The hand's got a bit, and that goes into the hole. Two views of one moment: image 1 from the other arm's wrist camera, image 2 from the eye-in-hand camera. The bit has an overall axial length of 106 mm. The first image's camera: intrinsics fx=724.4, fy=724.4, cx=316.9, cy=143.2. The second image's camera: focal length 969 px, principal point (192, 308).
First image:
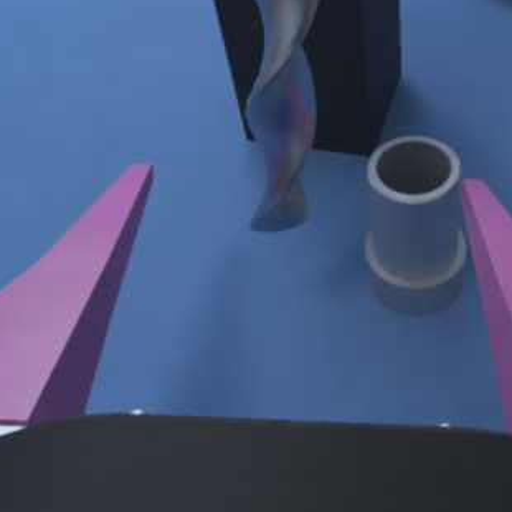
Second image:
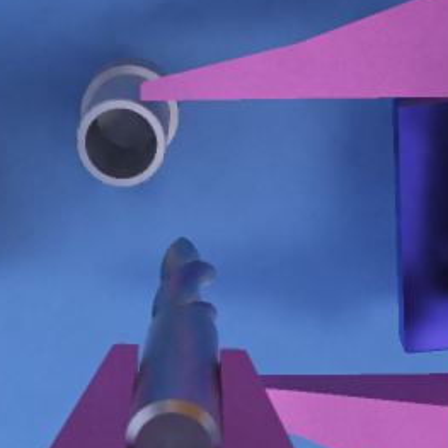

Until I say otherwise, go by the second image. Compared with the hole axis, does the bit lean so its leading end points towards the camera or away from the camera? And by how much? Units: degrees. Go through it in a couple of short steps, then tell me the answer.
Leading end at (189, 261)
50 mm back along its center line: (183, 323)
If it were straight, that would be at (185, 361)
The difference has a component of 36.4 px towards the camera
At about 4.82 px/mm, that's 36.4 / 4.82 = 7.6 mm
Its rear end leans asin(7.6 / 50) = 9° that way, so its leading end points away from the camera
Answer: 9° away
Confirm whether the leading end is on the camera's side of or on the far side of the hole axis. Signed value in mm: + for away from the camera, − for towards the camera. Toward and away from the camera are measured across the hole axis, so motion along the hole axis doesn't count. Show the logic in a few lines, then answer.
The second image: leading end at (189, 261), hole at (121, 144)
The first image: leading end at (278, 220), hole at (413, 167)
Let g be the gap along the axis, d the offset away from the second image's camera, and s the offset to the right in the second image
s ≈ 19.0 mm
In the second image it looks 21.4 mm out along the axis: 0.27 g + 0.95 d - 0.15 s = 21.4
In the first image it looks -10.5 mm out along the axis: 0.7 g + 0.09 d - 0.71 s = -10.5
Solving: g = 1.0 mm, d = 25.2 mm
Answer: 25.2
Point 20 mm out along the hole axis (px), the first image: (412, 96)
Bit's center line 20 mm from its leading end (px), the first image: (280, 150)
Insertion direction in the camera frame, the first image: [0.11, 0.72, 0.69]
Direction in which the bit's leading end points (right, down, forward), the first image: [-0.05, 0.72, 0.69]
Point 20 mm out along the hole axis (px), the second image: (113, 169)
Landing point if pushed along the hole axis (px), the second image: (189, 260)
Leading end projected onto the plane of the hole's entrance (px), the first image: (279, 223)
